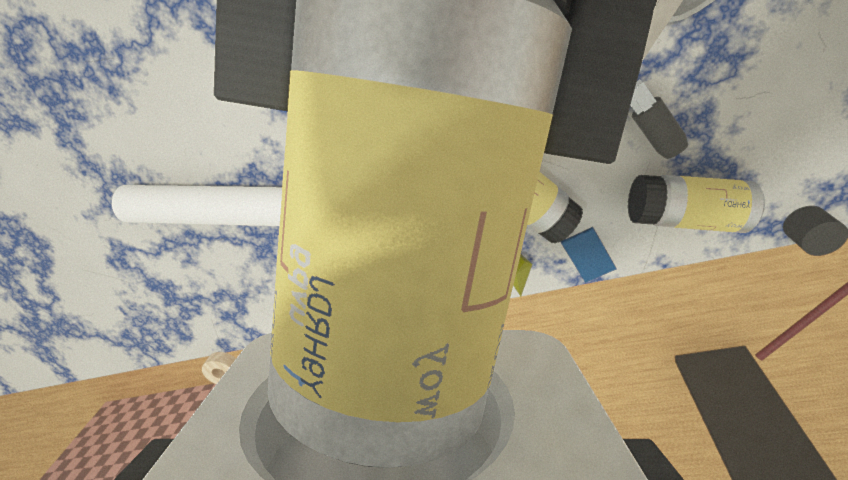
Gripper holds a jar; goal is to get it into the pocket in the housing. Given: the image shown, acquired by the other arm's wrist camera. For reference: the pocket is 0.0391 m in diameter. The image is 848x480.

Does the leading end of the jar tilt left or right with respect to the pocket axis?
Left
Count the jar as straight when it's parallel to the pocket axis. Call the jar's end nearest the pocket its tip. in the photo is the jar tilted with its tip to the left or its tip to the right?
left
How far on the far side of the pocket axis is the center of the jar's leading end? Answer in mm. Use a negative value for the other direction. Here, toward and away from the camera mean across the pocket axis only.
-2.9
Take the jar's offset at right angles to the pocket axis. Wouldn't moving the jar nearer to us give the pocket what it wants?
No
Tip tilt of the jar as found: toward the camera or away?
As found, the tip is tilted 2° away from the camera.
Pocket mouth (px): [380, 399]
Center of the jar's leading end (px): [377, 396]
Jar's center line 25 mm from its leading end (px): [400, 244]
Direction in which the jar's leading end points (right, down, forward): [-0.16, 0.95, 0.28]
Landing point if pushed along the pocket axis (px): [377, 410]
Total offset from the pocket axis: 2.9 mm
